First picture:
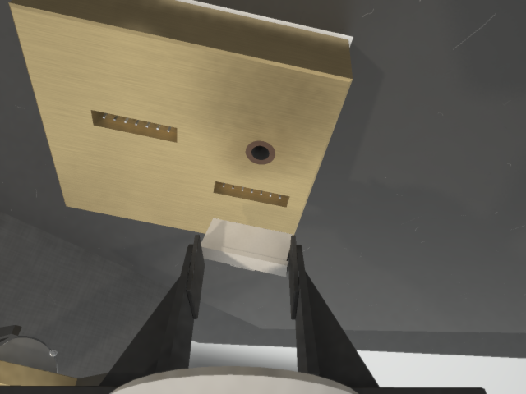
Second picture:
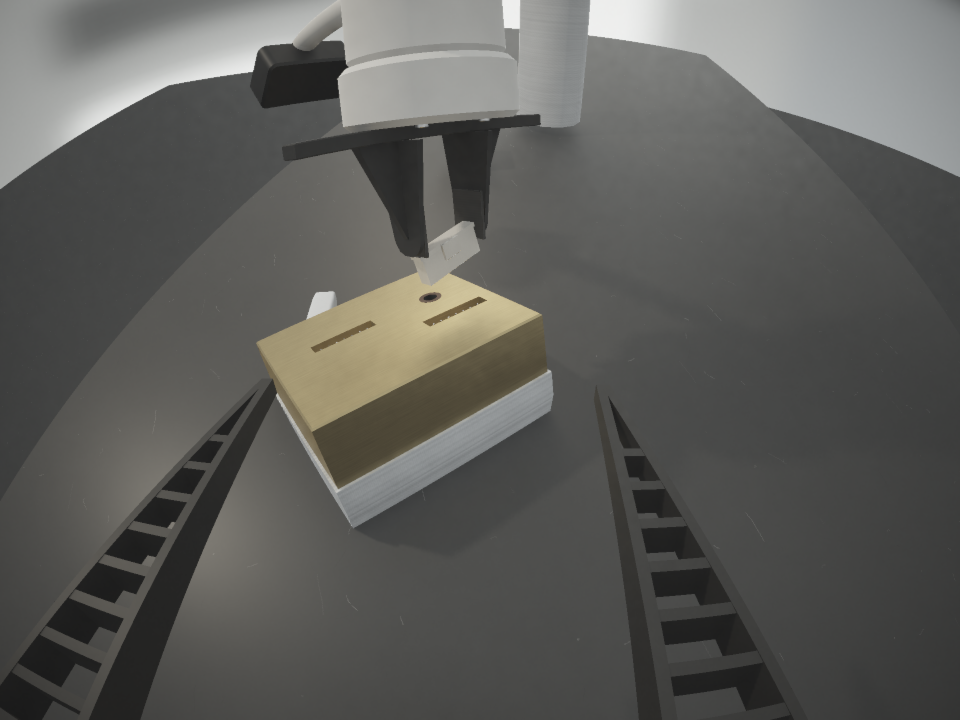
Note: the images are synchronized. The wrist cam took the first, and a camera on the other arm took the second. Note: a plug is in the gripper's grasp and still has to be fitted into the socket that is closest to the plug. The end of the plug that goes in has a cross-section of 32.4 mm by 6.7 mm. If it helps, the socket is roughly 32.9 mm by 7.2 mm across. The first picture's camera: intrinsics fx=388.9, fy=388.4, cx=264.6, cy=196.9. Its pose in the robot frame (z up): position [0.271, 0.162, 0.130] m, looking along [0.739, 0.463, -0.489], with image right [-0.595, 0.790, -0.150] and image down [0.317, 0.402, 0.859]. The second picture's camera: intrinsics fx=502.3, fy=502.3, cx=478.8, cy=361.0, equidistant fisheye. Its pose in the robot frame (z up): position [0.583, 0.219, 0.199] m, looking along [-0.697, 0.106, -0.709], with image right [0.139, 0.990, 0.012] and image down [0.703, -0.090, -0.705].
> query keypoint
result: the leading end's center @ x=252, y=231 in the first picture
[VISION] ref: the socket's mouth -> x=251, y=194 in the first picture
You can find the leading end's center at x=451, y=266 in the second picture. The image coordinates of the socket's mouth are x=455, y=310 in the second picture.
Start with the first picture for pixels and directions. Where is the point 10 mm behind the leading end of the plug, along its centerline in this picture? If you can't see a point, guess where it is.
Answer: x=245, y=250
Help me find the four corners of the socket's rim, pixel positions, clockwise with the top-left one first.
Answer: x=214, y=181, x=289, y=196, x=286, y=207, x=213, y=192
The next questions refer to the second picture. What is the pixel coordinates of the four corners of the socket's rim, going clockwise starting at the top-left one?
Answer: x=422, y=321, x=478, y=296, x=487, y=300, x=430, y=326
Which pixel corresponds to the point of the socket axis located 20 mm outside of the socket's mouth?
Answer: x=448, y=272
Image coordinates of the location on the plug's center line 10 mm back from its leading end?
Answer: x=445, y=248
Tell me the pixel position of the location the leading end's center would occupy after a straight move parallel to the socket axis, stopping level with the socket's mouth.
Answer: x=459, y=307
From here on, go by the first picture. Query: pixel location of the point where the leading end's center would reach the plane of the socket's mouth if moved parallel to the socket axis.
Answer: x=259, y=193
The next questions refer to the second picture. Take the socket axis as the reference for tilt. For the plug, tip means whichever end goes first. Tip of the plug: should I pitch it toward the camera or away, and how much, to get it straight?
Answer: Toward, 5°
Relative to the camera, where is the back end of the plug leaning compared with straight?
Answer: Toward the camera
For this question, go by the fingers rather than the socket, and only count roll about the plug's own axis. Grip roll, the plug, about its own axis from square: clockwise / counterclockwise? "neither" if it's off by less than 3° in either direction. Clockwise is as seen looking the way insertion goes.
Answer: neither
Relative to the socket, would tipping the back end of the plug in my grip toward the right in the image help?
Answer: Yes
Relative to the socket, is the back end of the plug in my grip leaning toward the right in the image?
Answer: No
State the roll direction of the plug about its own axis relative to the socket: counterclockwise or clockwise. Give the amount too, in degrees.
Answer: Counterclockwise, 10°
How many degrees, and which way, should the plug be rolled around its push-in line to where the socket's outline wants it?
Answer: 10° clockwise.
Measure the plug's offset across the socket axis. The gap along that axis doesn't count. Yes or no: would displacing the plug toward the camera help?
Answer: Yes
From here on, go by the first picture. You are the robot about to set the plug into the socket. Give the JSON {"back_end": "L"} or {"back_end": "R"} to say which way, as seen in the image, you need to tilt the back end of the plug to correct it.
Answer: {"back_end": "R"}
